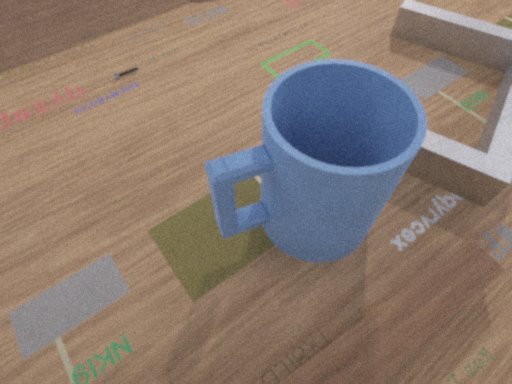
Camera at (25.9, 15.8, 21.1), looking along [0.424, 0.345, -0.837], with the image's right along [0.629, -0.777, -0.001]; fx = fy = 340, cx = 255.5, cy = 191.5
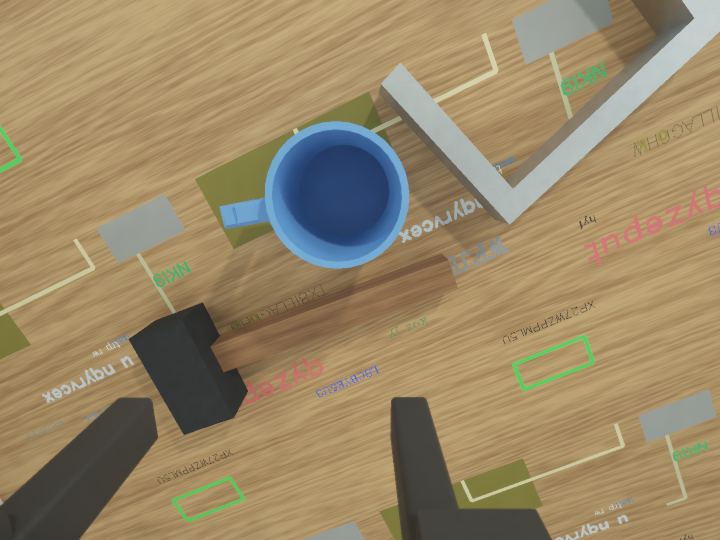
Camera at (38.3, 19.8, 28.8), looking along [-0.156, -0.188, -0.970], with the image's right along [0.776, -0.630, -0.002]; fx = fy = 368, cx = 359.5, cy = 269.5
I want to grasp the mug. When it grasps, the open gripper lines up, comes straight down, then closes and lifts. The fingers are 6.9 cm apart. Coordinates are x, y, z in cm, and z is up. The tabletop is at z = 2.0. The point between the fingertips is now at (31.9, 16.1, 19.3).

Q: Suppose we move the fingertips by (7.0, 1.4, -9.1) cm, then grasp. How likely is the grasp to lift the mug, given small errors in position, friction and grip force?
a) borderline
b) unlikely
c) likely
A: c

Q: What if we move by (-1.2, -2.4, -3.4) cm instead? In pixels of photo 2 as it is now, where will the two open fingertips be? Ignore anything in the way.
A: (224, 421) and (396, 421)

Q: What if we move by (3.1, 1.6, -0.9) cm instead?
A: (205, 306) and (437, 306)

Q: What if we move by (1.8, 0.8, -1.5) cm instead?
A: (201, 343) and (415, 342)

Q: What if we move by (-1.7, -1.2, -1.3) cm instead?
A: (168, 444) and (370, 444)

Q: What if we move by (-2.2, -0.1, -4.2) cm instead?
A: (176, 384) and (342, 384)

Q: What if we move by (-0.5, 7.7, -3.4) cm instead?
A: (34, 213) and (232, 212)

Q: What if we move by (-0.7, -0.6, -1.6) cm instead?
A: (179, 410) and (380, 410)
